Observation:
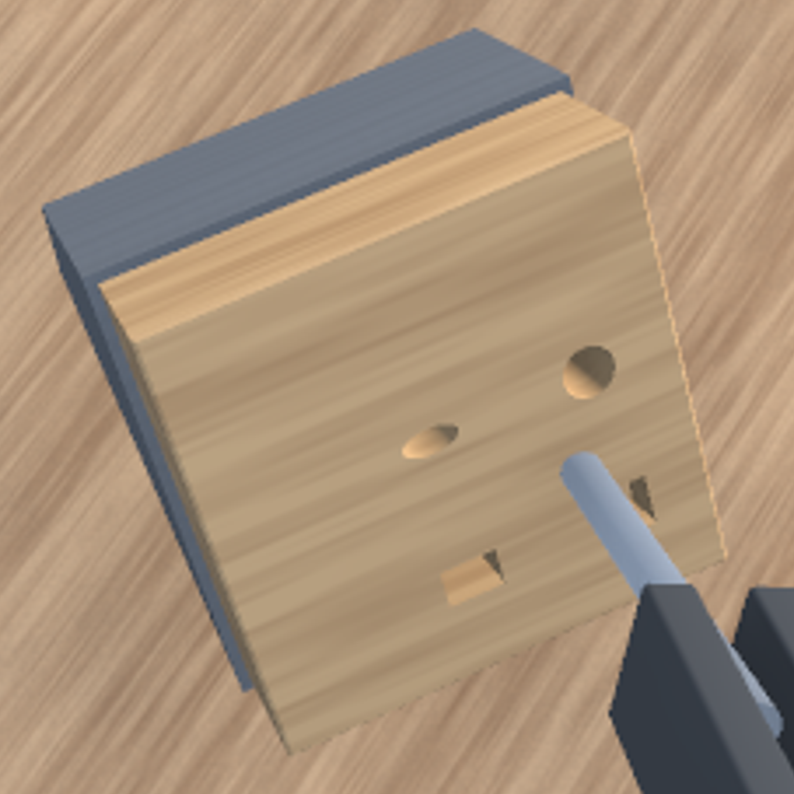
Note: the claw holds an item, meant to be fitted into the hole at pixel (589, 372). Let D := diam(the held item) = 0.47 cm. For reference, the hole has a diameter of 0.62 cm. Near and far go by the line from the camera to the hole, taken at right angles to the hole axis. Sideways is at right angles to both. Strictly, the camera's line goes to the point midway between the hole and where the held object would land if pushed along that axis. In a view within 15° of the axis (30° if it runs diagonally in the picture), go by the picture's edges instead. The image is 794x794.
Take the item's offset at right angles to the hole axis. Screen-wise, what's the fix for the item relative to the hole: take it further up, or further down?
Take it further up on the screen.

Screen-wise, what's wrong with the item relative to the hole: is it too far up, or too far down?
It's too far down on the screen.

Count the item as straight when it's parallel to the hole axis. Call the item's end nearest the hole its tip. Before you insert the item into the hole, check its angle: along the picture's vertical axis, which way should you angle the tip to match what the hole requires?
Down

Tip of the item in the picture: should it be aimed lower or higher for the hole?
lower

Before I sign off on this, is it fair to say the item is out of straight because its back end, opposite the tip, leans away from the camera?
No

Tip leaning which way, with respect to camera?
Away from the camera.

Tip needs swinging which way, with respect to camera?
Toward the camera.

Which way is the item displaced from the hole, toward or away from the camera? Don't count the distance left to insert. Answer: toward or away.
away

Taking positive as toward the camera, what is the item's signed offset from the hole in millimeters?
-8 mm

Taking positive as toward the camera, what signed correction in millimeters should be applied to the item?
+8 mm
